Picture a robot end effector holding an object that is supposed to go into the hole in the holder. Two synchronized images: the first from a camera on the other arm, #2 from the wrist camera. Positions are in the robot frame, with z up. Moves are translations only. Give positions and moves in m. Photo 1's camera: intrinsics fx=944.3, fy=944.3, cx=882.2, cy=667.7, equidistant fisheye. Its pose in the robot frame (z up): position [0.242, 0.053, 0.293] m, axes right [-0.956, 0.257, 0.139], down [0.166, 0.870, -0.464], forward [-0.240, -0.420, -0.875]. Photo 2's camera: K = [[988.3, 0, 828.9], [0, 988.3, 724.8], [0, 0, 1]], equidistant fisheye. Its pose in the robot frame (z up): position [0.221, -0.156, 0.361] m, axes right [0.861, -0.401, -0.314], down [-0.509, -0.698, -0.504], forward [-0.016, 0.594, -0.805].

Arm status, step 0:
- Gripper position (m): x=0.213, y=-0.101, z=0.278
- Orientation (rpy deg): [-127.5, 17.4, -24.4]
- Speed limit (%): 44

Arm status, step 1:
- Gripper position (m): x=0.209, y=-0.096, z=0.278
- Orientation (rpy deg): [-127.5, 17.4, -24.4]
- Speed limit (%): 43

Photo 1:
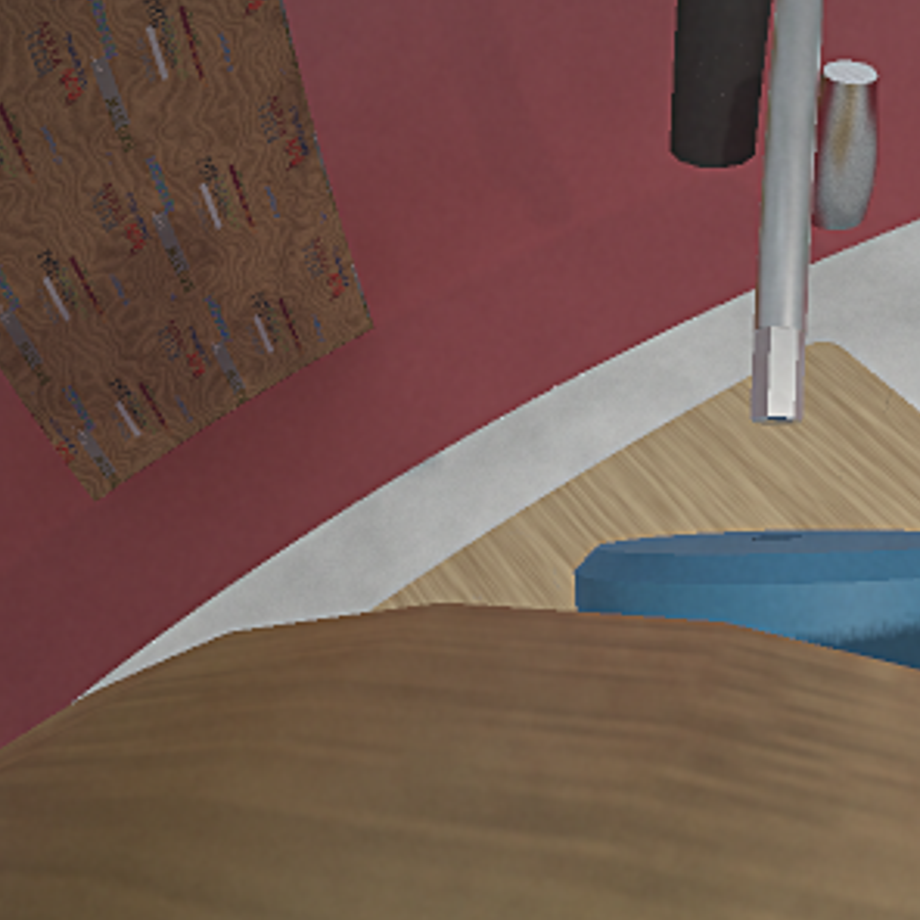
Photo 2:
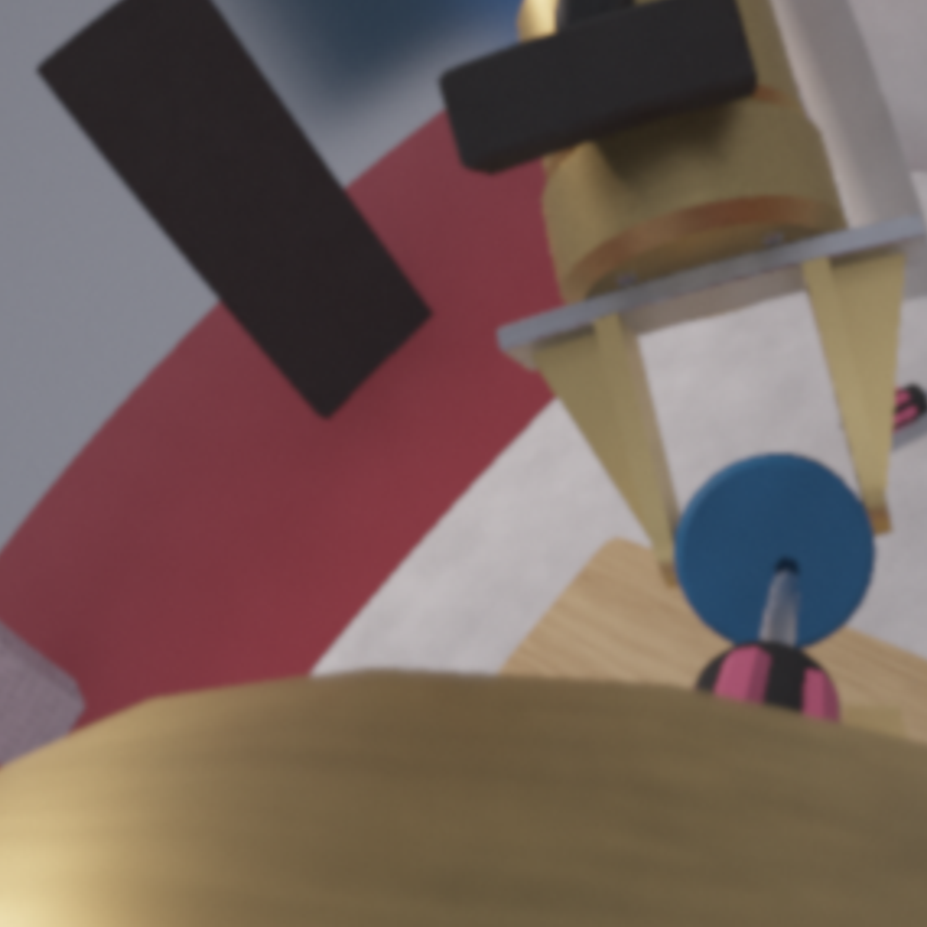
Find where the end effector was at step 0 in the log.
x=0.213, y=-0.101, z=0.278
